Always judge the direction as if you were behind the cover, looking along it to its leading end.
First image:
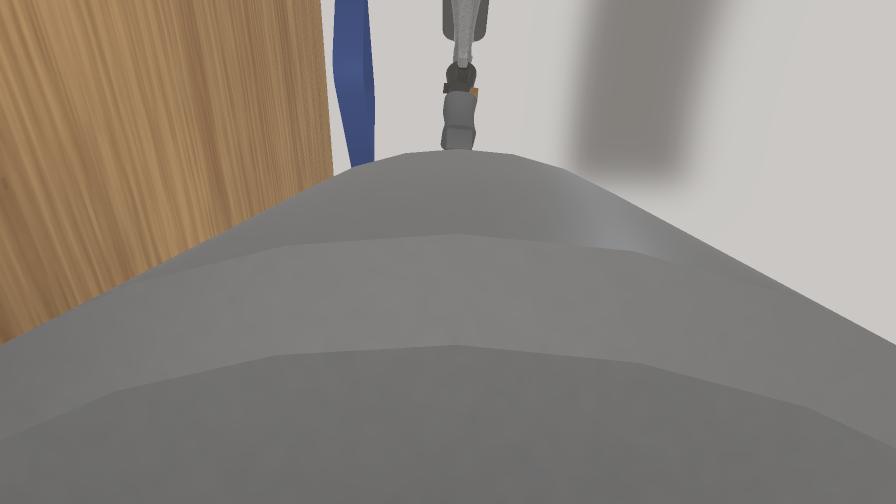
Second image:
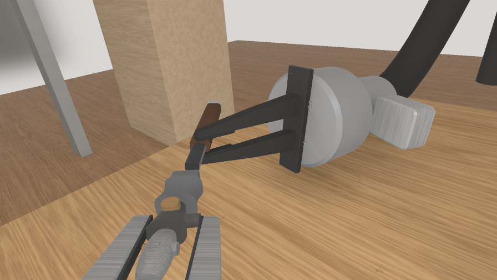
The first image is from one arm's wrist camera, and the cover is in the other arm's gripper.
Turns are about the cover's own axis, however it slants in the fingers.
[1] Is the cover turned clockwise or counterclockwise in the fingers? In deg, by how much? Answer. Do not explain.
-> 5.2° counterclockwise
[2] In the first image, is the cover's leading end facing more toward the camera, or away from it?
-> Toward
